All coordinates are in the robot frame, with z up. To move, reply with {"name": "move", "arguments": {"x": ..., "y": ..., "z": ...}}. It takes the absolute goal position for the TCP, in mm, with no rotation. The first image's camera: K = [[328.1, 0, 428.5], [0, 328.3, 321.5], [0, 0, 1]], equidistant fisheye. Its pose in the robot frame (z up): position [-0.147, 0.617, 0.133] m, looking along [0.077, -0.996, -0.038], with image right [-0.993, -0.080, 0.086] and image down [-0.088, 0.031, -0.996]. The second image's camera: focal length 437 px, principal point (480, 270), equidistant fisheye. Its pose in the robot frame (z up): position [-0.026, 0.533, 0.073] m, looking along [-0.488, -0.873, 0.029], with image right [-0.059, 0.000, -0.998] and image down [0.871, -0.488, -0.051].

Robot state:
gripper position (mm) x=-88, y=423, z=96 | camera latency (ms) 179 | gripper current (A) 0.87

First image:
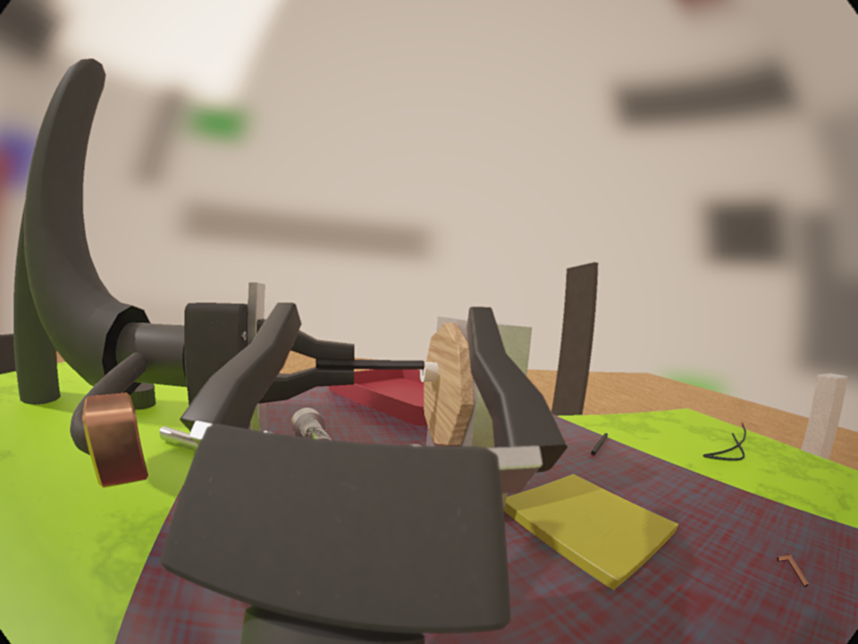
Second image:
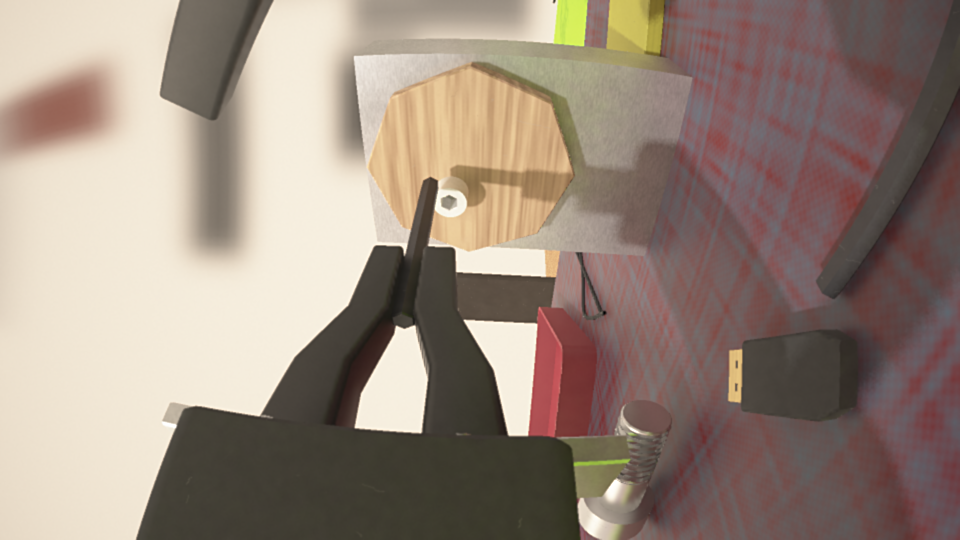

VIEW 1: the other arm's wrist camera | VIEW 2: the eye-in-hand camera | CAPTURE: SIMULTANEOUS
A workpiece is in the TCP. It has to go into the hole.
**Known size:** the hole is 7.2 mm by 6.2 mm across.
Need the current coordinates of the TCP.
x=-88, y=423, z=96
